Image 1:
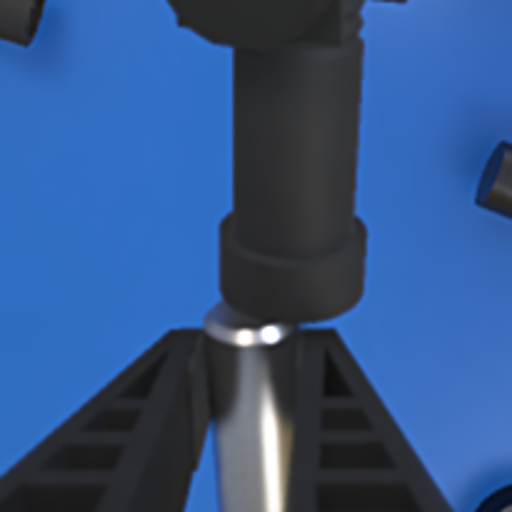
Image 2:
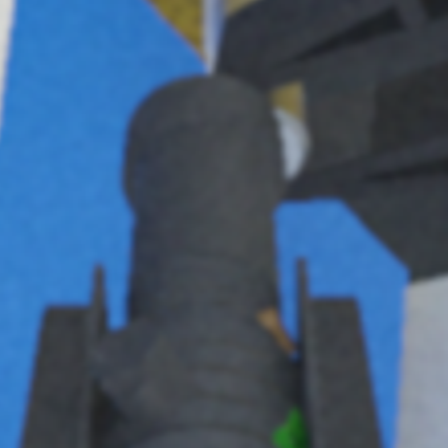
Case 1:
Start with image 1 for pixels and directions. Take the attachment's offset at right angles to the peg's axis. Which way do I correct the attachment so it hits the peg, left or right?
left
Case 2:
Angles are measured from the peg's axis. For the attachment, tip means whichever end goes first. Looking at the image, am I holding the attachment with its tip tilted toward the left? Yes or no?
Yes
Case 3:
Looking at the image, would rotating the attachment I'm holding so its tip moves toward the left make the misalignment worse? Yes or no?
Yes
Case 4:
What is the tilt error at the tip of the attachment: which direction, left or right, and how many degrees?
Left, 3°
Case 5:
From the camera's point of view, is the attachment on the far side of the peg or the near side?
The far side
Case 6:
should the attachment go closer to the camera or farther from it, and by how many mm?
closer to the camera, 5.0 mm
